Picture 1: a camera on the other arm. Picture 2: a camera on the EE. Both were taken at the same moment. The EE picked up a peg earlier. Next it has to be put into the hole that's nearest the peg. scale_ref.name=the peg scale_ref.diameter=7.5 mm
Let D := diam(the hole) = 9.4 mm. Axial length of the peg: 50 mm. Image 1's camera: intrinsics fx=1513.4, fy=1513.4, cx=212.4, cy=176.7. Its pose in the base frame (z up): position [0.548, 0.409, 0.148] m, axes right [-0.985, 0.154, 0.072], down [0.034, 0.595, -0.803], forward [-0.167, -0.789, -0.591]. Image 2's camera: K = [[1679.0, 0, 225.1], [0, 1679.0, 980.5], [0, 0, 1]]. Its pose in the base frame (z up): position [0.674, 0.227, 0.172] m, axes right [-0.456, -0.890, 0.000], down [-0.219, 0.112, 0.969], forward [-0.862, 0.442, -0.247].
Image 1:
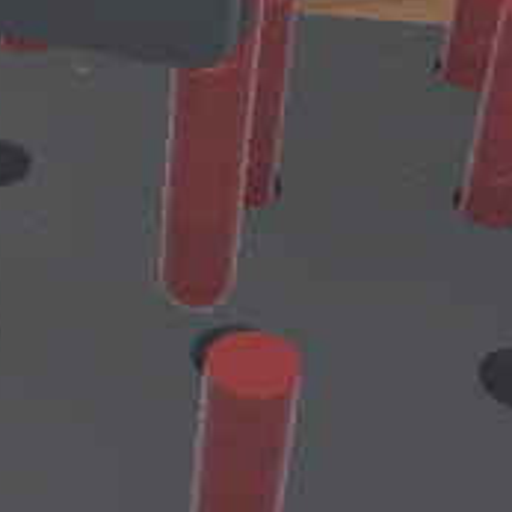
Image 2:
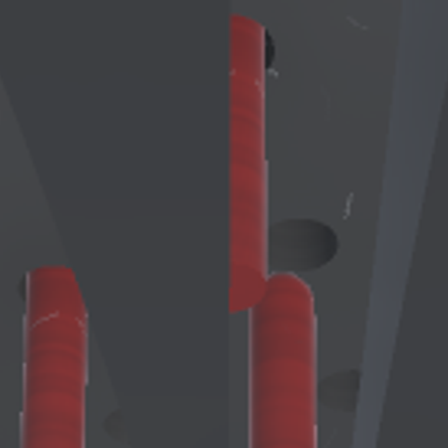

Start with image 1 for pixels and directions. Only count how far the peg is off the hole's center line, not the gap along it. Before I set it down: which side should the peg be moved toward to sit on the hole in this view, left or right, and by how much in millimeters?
Right, 4.7 millimeters
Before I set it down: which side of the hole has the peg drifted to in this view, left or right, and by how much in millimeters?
Left, 4.7 millimeters
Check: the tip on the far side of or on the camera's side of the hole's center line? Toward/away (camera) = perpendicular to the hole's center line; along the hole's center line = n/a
camera's side
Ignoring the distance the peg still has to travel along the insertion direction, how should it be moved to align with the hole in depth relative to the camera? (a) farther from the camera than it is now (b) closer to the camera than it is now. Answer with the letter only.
a
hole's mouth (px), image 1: (235, 355)
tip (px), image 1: (194, 300)
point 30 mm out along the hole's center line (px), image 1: (262, 116)
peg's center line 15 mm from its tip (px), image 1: (205, 180)
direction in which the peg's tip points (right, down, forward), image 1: [-0.07, 0.80, 0.59]
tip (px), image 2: (281, 279)
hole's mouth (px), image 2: (297, 245)
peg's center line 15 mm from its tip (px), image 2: (282, 397)
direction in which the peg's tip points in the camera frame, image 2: [0.00, -0.97, 0.25]
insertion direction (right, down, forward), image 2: [0.00, -0.97, 0.25]
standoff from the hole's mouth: 7.8 mm
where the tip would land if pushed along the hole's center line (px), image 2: (280, 220)
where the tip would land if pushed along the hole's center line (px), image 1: (189, 357)
